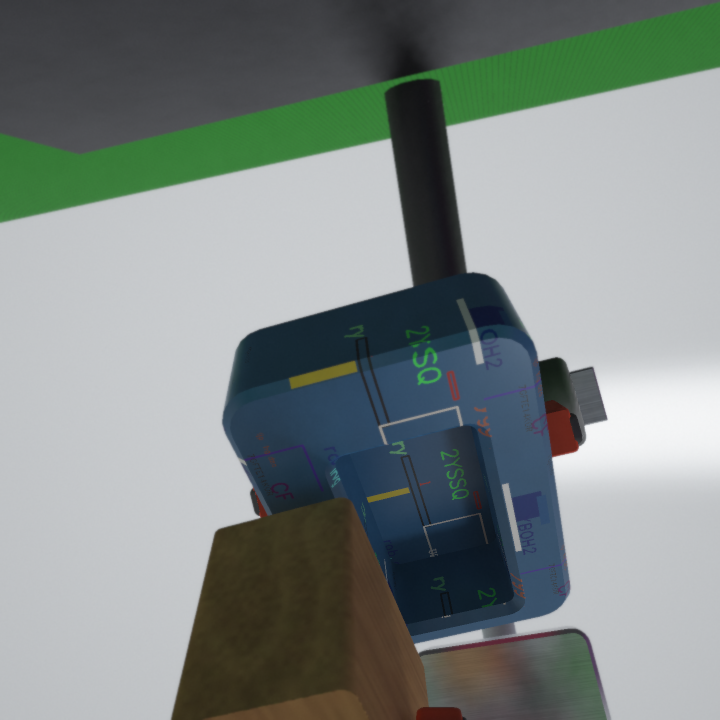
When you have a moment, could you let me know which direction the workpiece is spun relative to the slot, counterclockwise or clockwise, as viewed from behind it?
Counterclockwise
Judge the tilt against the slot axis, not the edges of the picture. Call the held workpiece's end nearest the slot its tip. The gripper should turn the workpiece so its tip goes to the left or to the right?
So the tip goes to the left.
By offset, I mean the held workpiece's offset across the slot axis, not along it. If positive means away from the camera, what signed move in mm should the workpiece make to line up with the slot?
-6 mm
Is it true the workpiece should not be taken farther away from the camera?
Yes
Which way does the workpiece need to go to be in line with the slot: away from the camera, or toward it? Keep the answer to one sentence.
It needs to go toward the camera.
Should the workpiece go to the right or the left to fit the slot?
It should go to the right.
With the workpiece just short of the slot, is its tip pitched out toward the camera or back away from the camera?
Back away from the camera
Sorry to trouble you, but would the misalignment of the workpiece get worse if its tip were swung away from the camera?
Yes
